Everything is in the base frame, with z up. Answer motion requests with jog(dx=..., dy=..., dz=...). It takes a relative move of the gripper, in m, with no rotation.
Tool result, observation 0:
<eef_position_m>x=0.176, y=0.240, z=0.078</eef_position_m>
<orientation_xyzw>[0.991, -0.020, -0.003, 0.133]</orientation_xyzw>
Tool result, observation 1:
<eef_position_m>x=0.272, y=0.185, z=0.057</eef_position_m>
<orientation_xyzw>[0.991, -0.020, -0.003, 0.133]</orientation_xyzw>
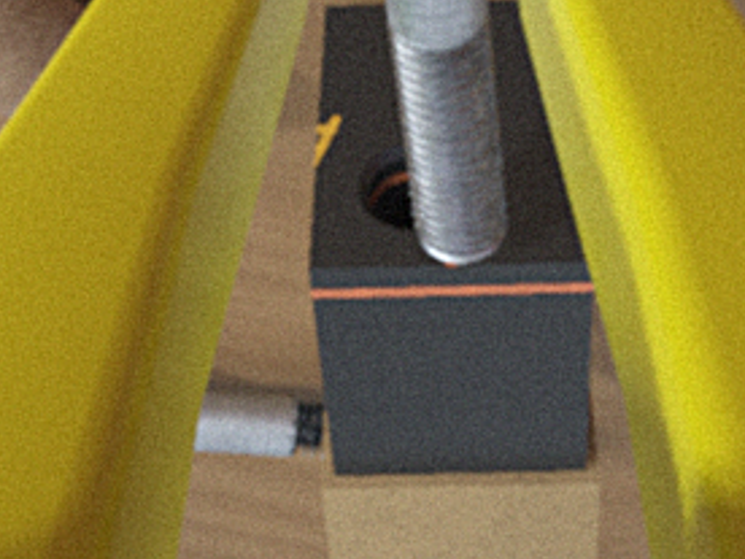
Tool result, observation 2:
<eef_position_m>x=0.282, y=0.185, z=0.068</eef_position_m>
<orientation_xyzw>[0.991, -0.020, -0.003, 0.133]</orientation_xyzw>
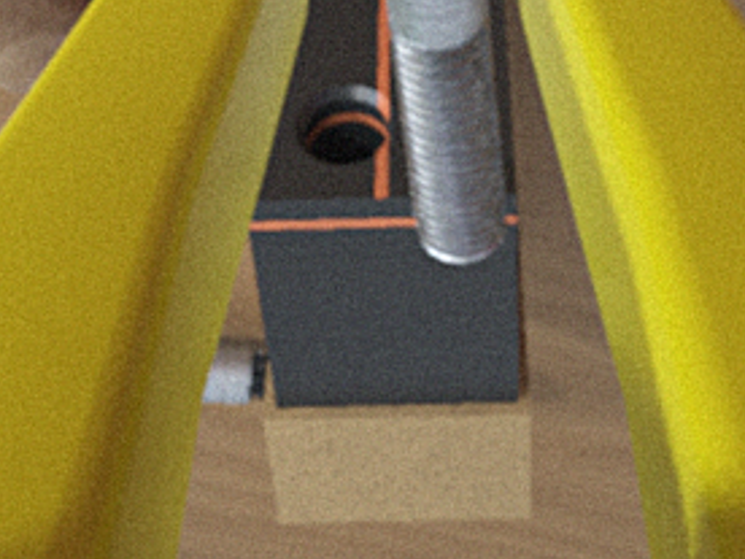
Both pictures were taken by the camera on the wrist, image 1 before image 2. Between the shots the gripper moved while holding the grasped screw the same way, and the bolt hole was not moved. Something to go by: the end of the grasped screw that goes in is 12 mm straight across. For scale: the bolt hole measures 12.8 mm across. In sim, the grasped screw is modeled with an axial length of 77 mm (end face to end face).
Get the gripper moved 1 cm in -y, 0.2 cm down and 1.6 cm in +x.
jog(dx=0.016, dy=-0.010, dz=-0.002)

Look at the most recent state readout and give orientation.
[0.991, -0.020, -0.003, 0.133]

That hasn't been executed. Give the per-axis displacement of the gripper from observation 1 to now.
x=0.010, y=0.000, z=0.011
